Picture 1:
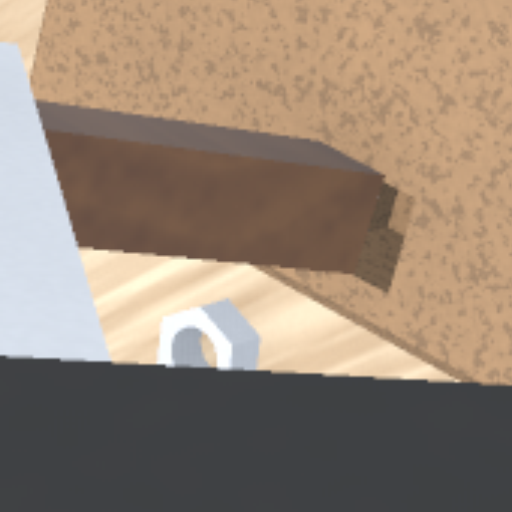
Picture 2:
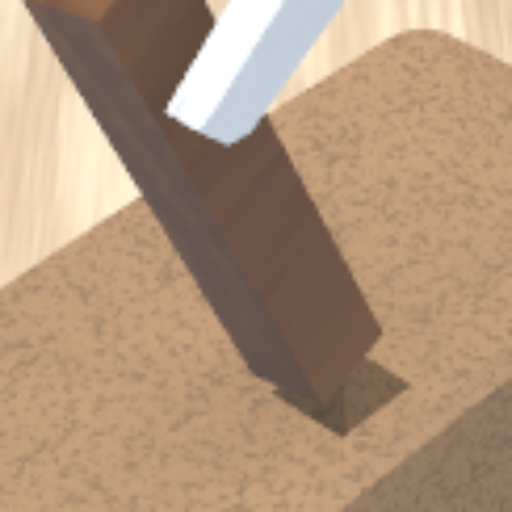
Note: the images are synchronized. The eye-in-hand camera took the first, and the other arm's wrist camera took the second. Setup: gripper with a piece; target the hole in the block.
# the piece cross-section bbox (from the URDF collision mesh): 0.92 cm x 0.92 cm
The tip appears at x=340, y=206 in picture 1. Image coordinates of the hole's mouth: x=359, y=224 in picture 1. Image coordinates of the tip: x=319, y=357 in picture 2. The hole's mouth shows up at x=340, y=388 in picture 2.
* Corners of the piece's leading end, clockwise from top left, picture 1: x=324, y=147, x=384, y=179, x=356, y=267, x=298, y=233
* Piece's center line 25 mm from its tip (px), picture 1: x=112, y=179
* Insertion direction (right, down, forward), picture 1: [0.71, -0.09, 0.70]
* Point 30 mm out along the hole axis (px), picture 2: x=320, y=132
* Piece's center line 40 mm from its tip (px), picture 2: x=147, y=58
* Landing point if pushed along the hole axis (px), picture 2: x=321, y=381
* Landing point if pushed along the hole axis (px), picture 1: x=360, y=201
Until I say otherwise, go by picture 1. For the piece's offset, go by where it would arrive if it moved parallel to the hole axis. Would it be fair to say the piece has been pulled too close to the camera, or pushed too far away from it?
pulled
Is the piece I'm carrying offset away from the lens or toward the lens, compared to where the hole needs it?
It's offset toward the lens.
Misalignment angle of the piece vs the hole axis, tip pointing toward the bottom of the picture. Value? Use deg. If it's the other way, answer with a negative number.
16
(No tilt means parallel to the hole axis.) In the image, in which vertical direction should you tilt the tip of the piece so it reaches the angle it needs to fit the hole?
Up
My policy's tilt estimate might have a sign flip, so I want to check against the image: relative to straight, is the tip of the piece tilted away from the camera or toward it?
The tip is tilted toward the camera.
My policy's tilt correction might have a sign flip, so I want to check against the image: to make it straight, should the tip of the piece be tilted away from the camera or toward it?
The tip should be tilted away from the camera.
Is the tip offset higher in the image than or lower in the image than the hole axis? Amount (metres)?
Higher, 0.0019 m
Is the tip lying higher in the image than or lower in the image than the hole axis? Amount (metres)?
Higher, 0.0019 m
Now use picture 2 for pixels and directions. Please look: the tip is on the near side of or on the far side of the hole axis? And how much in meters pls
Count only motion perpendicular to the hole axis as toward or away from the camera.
Far side, 0.0012 m
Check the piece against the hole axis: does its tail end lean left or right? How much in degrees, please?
Left, 17°
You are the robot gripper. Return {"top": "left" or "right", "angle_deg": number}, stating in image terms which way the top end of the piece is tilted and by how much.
{"top": "left", "angle_deg": 17}
